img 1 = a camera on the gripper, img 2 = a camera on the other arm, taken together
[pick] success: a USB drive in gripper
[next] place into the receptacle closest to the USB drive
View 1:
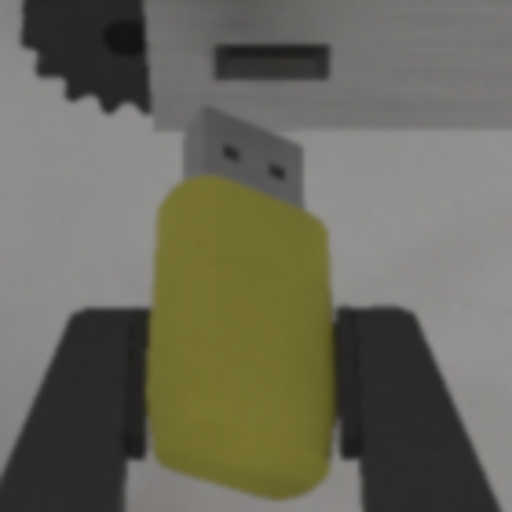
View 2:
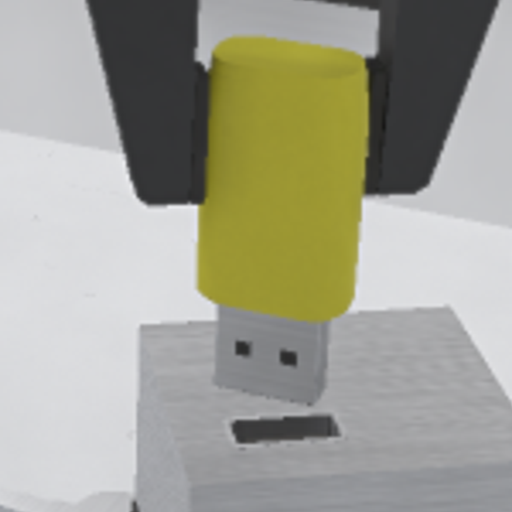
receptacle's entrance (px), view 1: (272, 62)
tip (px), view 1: (243, 137)
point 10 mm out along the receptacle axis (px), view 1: (273, 128)
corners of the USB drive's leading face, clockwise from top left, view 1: (203, 102), (303, 144), (281, 170), (182, 129)
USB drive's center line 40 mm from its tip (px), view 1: (242, 461)
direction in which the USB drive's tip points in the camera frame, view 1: [0.01, -0.79, 0.62]
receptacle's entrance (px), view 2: (285, 429)
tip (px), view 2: (269, 387)
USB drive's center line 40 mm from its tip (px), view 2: (288, 56)
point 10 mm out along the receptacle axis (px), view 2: (290, 355)
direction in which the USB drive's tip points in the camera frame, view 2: [-0.03, 0.89, 0.45]
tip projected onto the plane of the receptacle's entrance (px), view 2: (265, 446)
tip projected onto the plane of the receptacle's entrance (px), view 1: (243, 85)
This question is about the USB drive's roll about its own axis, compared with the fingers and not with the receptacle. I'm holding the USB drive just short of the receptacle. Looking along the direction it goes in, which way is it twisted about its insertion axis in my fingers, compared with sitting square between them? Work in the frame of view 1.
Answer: Clockwise
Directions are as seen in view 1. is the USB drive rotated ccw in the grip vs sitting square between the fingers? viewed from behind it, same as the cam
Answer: no
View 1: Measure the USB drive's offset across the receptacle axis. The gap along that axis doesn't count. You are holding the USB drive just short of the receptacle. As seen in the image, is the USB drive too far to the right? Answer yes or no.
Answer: No
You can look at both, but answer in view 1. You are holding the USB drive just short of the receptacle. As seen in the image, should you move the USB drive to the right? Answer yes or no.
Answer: Yes
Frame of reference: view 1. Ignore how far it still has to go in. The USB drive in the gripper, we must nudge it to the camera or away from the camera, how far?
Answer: To the camera, 3.2 mm.
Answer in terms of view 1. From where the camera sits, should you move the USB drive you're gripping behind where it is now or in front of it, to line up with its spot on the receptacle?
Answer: In front
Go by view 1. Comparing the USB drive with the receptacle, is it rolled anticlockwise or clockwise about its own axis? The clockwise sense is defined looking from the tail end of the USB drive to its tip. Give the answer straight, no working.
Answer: clockwise
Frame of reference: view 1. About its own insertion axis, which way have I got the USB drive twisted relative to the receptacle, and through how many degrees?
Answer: Clockwise, through 30 degrees.
